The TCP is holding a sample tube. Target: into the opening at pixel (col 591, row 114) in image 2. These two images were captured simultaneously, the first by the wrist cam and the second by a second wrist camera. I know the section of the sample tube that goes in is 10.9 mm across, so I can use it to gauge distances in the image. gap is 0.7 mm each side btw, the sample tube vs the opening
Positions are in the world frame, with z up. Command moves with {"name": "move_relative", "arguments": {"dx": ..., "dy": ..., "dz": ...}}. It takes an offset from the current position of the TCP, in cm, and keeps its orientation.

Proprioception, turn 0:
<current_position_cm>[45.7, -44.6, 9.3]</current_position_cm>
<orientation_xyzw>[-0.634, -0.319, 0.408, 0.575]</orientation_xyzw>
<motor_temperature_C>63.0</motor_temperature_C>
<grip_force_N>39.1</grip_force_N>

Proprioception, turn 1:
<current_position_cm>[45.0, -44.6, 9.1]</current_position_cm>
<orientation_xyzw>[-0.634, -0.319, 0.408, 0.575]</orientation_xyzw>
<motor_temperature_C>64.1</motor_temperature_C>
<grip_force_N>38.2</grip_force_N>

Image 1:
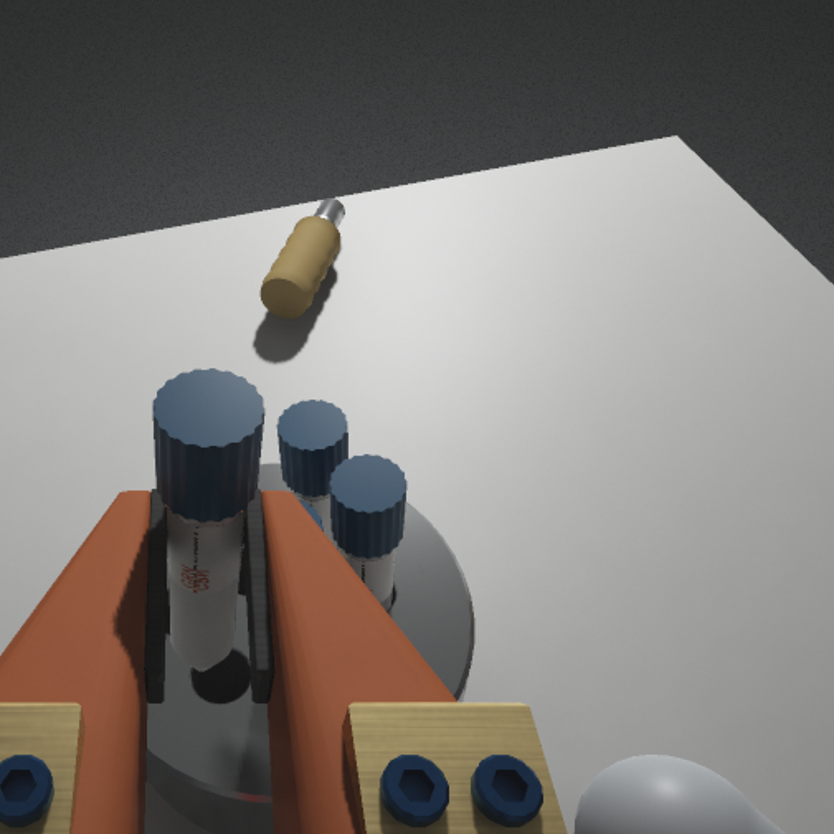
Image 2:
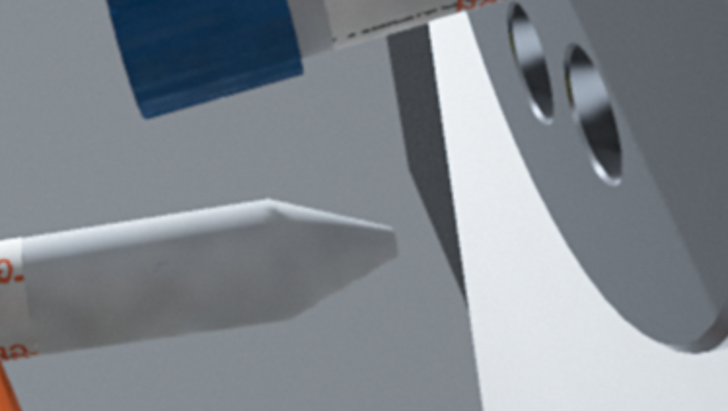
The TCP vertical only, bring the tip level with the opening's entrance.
{"name": "move_relative", "arguments": {"dx": 0.0, "dy": 0.0, "dz": -1.9}}
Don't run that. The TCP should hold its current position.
{"name": "move_relative", "arguments": {"dx": 0.0, "dy": 0.0, "dz": 0.0}}
